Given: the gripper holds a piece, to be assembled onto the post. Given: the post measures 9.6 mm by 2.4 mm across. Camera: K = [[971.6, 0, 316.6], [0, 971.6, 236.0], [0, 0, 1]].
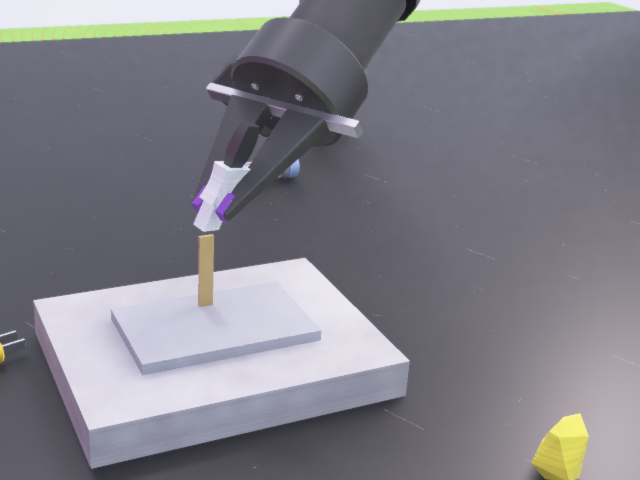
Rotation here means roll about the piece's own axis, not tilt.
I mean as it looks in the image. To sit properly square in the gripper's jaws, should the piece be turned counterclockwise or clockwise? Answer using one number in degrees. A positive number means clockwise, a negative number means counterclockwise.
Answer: +2.6

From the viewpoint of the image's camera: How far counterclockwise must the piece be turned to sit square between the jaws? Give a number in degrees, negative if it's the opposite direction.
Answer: -2.6

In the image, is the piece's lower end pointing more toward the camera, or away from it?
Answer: Away
